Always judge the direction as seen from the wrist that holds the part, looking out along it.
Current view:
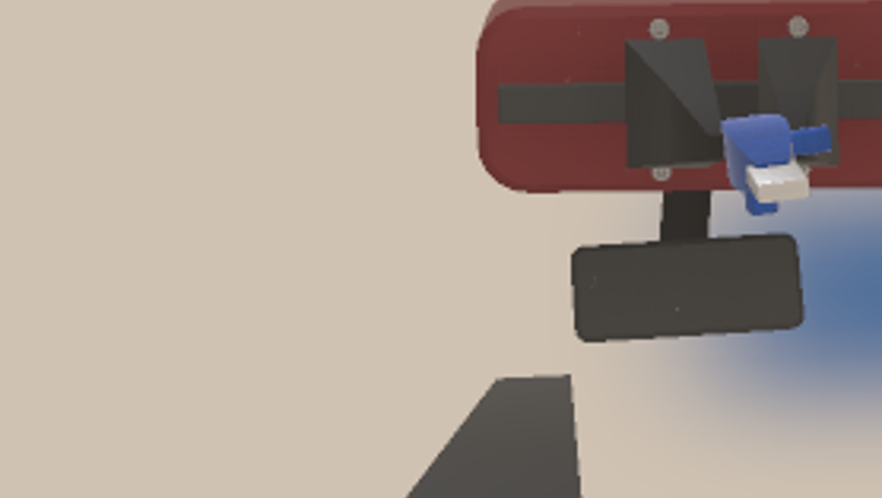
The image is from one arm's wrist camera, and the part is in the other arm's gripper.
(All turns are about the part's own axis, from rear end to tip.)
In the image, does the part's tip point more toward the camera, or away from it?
toward
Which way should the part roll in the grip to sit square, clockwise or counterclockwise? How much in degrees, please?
counterclockwise, 7 degrees
